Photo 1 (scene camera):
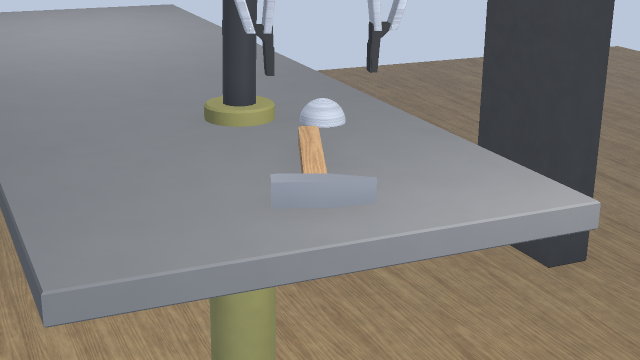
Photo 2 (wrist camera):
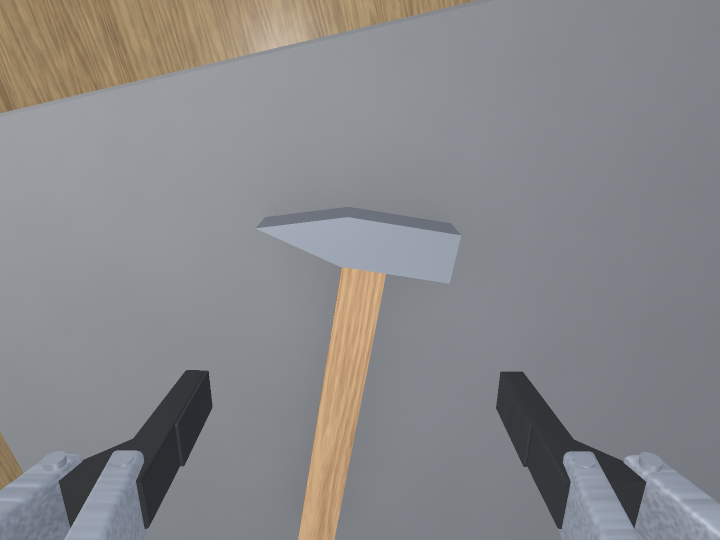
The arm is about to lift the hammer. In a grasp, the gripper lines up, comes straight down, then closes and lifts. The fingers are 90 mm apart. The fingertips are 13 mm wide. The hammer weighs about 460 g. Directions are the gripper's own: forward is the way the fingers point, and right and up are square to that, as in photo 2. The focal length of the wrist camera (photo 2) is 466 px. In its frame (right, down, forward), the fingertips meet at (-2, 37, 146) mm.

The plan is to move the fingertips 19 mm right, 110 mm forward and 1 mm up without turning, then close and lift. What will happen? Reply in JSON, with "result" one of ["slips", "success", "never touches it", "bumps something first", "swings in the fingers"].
{"result": "success"}

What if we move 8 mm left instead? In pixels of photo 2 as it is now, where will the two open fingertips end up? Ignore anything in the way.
(184, 388) and (471, 389)

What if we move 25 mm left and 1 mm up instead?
(131, 384) and (419, 385)

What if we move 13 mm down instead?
(214, 423) and (493, 423)

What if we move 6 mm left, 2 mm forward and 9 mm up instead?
(192, 360) and (481, 361)

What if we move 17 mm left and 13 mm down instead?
(162, 423) and (442, 424)

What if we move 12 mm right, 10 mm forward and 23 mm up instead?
(252, 307) and (534, 309)

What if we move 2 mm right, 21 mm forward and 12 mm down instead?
(236, 386) and (483, 386)

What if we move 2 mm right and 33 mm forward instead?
(242, 340) and (479, 341)
